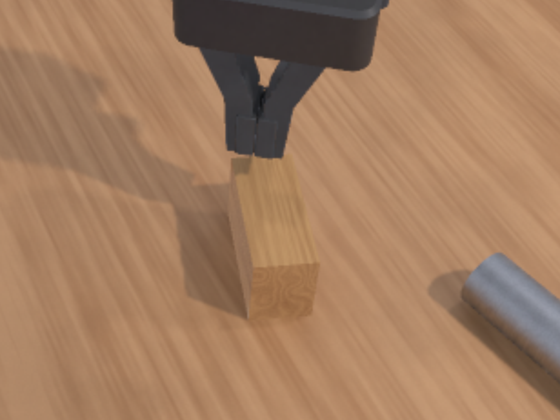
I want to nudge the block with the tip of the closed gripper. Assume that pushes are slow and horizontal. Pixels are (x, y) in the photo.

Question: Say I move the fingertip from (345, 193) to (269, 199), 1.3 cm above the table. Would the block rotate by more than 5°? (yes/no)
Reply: yes
